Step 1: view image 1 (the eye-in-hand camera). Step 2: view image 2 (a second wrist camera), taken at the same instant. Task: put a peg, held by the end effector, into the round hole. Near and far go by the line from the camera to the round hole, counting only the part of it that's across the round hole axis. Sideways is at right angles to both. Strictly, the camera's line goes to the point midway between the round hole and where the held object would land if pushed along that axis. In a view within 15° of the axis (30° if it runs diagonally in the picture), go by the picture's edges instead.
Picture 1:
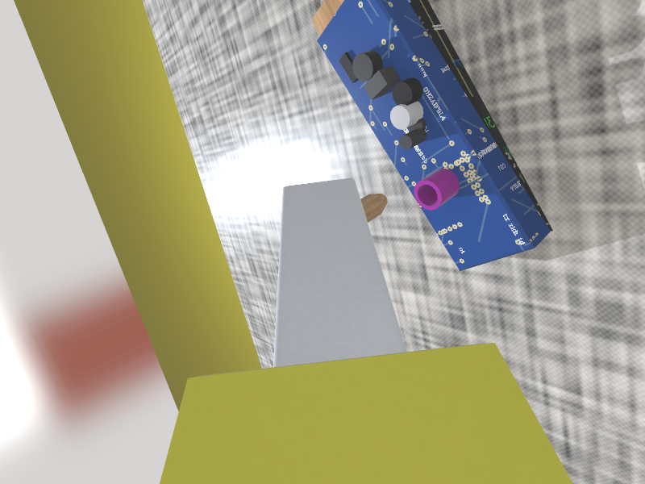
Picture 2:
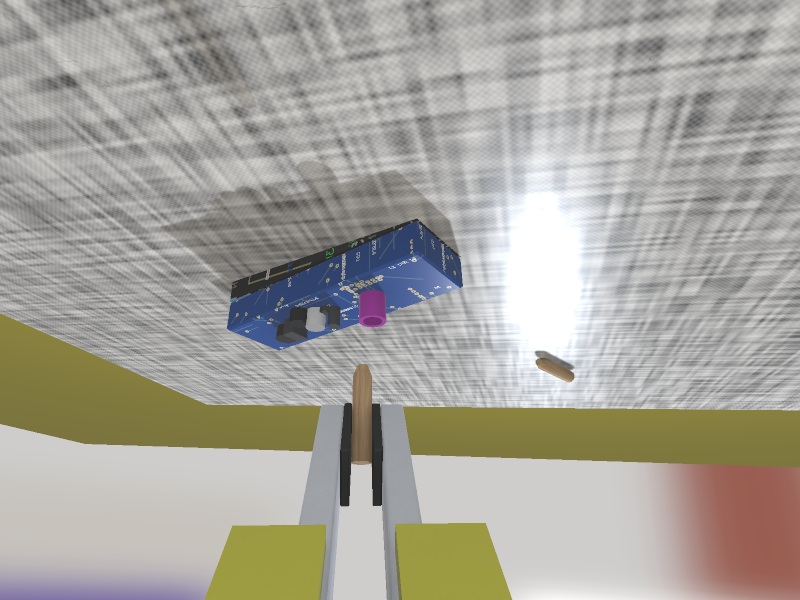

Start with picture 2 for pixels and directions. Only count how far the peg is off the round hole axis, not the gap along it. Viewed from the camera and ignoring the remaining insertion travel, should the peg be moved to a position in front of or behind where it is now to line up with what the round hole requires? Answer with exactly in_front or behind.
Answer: in_front

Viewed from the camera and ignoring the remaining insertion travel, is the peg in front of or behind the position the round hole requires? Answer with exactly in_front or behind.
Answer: behind

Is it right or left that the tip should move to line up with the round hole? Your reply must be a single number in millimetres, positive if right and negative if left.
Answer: 3.1

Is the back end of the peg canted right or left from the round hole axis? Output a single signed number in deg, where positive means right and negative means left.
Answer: 0
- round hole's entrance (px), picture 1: (427, 195)
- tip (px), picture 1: (382, 199)
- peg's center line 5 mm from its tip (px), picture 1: (370, 206)
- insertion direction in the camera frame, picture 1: [0.71, -0.44, 0.55]
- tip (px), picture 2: (362, 365)
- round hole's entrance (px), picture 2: (372, 321)
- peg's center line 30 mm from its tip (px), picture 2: (361, 459)
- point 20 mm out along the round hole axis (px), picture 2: (372, 379)
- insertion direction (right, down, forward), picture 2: [-0.01, -0.88, 0.47]
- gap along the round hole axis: 13.6 mm
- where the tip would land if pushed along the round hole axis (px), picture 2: (363, 328)
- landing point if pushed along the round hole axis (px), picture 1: (411, 181)
